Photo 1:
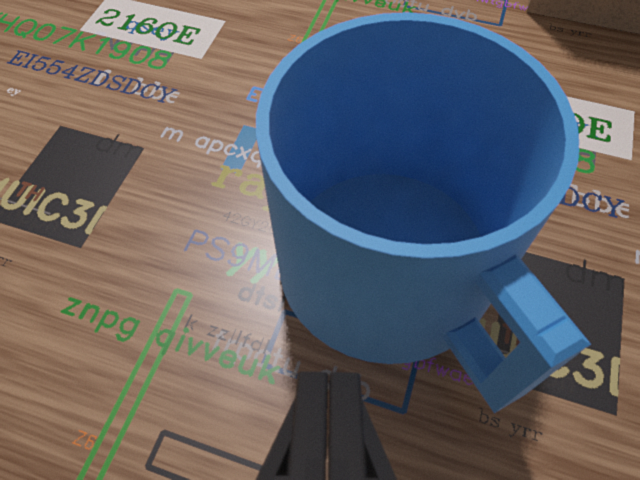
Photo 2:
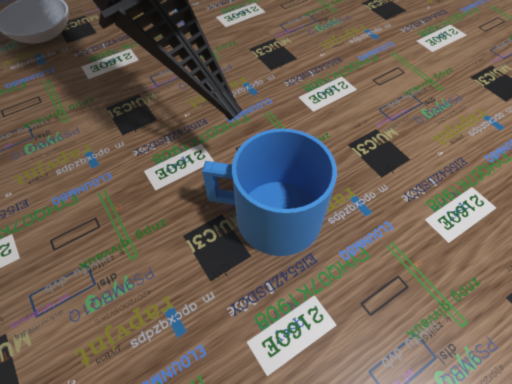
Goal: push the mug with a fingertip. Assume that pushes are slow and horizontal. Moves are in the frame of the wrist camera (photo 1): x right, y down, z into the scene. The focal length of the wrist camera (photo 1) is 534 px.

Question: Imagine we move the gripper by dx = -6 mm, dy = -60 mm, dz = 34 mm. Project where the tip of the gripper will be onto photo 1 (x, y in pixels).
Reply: [304, 141]

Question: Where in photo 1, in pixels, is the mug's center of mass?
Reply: [403, 225]

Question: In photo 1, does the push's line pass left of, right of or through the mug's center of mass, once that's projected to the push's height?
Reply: Left of it

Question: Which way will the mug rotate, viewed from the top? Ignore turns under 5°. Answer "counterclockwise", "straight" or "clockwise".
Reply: clockwise

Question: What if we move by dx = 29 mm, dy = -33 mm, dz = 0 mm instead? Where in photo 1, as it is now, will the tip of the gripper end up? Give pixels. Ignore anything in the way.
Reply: [462, 236]

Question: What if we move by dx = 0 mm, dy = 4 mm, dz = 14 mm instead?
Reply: [327, 393]

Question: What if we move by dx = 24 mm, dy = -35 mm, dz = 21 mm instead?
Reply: [423, 230]

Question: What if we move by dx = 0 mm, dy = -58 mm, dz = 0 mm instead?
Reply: [328, 119]

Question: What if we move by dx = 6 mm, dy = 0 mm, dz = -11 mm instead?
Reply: [362, 406]

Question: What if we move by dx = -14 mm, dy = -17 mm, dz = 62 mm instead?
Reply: [282, 287]

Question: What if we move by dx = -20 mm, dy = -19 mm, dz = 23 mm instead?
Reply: [248, 292]
